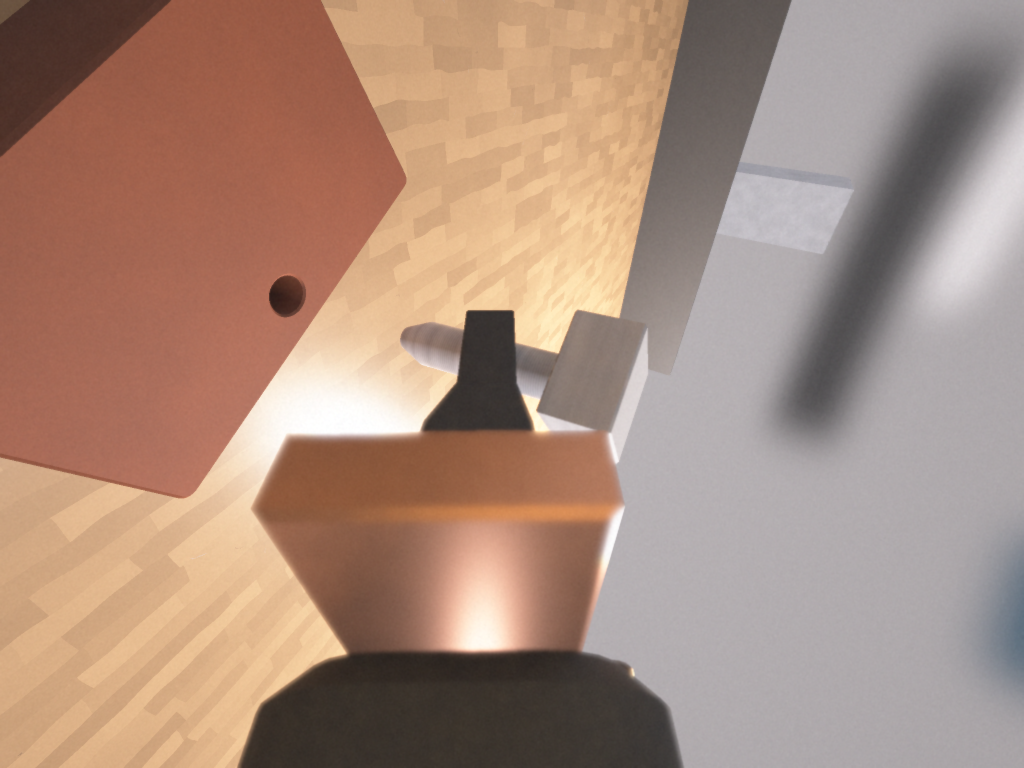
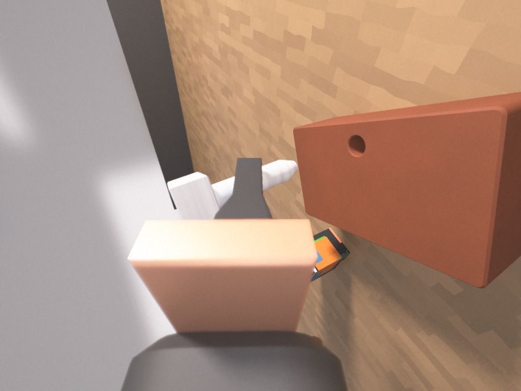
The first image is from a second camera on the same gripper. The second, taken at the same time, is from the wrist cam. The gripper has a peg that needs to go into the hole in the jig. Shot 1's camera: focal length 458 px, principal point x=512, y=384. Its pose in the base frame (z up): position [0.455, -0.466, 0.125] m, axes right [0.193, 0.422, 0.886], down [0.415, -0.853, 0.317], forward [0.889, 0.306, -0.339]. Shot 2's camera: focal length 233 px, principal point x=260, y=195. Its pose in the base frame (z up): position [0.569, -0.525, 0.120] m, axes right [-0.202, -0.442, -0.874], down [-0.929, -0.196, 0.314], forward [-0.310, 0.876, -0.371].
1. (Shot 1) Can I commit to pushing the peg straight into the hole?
No. Tilt the peg's back end 3 degrees toward the bottom of the picture and 3 degrees further from the camera, pivoting on its tip. Then push it straight in.
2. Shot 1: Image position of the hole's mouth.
x=288, y=295
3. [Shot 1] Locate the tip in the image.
x=407, y=337
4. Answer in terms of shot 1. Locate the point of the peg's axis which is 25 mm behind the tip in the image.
x=496, y=362
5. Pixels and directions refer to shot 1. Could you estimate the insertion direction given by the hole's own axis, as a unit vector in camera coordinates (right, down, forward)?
[-0.89, -0.32, 0.34]
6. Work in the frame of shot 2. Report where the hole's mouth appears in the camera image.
x=356, y=146
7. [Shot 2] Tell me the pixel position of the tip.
x=294, y=166
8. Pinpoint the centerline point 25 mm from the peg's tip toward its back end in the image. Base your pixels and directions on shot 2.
x=247, y=184
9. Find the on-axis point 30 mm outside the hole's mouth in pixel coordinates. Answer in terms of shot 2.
x=312, y=160
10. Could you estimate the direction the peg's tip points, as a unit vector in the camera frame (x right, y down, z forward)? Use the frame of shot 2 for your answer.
[0.88, -0.36, 0.32]
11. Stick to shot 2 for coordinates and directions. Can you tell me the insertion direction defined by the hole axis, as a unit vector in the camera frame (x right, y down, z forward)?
[0.87, -0.31, 0.37]
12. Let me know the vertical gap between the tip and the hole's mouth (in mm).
40.7
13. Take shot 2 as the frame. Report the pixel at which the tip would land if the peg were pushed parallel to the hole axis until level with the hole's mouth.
x=356, y=146
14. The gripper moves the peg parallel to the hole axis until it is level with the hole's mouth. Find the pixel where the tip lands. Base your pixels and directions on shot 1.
x=287, y=295
